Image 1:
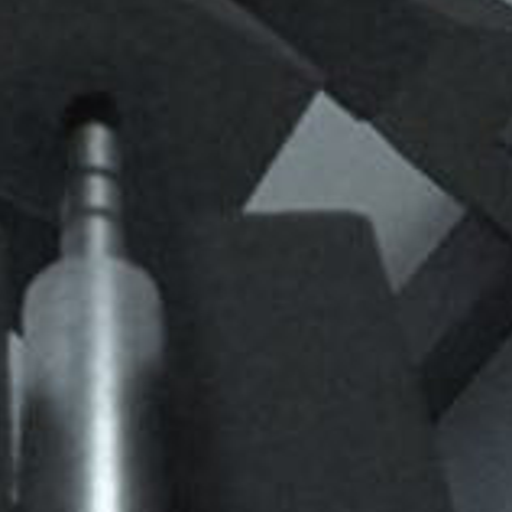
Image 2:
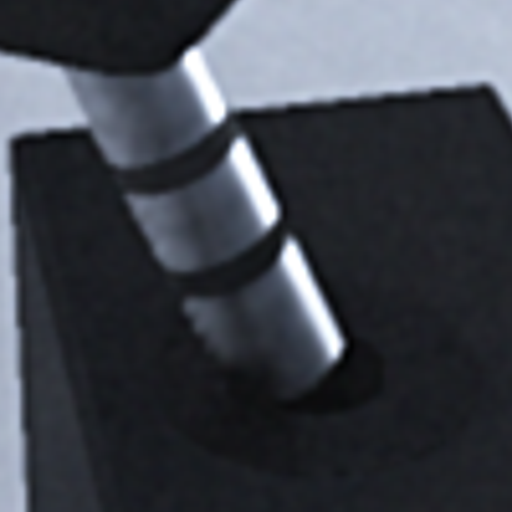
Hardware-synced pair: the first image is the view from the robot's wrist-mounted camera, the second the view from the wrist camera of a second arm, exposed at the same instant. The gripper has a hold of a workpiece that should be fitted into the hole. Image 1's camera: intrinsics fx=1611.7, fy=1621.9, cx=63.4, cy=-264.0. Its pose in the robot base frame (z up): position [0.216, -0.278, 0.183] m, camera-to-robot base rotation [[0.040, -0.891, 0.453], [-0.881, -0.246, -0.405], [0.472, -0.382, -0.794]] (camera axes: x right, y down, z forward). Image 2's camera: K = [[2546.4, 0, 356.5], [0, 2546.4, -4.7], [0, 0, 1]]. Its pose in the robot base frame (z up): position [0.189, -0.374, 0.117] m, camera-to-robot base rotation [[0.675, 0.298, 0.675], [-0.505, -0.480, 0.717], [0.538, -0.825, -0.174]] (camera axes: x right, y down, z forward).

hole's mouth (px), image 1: (90, 121)
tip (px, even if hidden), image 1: (93, 143)
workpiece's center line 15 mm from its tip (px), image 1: (93, 323)
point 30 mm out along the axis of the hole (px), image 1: (294, 380)
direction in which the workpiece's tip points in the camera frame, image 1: [0.02, -0.42, 0.91]
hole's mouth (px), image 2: (317, 373)
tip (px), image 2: (289, 375)
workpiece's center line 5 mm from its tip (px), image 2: (219, 235)
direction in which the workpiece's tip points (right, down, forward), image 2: [0.37, 0.83, 0.42]
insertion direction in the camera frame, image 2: [-0.02, 0.89, 0.46]
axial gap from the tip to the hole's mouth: 1 mm
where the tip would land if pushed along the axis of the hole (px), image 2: (288, 392)
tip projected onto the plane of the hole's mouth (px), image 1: (90, 139)

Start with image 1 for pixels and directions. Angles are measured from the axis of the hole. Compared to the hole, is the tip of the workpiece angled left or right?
Right.

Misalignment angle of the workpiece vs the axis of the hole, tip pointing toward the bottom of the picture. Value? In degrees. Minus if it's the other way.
-15

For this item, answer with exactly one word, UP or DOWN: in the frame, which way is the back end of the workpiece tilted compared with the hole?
DOWN

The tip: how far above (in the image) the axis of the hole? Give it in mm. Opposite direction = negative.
-1

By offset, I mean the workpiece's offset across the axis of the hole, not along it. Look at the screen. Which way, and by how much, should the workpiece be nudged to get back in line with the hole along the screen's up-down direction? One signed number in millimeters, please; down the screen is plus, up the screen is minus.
-1 mm
